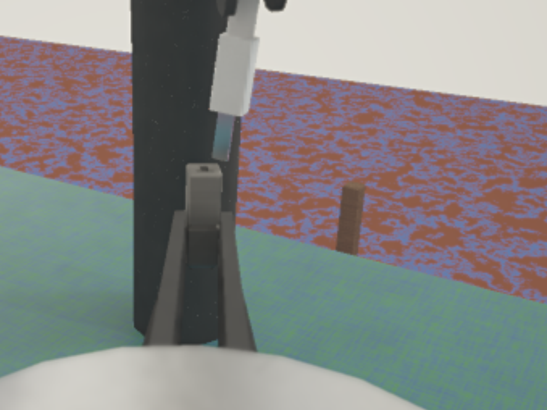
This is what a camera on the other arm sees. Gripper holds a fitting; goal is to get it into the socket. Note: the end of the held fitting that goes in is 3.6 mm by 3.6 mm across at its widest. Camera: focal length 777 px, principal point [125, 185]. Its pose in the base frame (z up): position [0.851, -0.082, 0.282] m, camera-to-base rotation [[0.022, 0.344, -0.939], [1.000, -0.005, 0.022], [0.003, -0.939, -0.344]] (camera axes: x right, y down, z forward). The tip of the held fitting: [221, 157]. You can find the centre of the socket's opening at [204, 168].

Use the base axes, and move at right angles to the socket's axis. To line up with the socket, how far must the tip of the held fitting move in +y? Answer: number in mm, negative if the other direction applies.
-4
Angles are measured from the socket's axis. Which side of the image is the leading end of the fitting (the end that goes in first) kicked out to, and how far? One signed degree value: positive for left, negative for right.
5°
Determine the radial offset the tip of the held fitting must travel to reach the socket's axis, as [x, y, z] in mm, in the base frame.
[1.2, -4.0, -0.1]
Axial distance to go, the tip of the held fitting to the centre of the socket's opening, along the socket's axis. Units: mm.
2 mm
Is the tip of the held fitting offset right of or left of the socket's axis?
Right
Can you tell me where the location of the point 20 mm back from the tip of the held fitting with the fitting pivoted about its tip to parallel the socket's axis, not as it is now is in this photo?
[226, 70]
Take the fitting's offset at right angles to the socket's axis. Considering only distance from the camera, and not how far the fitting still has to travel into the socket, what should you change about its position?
Move it closer to the camera
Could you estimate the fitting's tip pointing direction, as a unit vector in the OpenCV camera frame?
[-0.09, 0.92, 0.38]
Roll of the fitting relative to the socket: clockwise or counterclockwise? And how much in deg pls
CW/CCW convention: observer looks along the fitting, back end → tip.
Hard to tell from this view: probably between 46° clockwise and 1° counterclockwise. I'd look again from closer, or from another side.
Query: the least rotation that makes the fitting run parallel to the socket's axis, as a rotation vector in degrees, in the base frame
[5, 0, 0]
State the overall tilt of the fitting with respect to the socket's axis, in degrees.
5
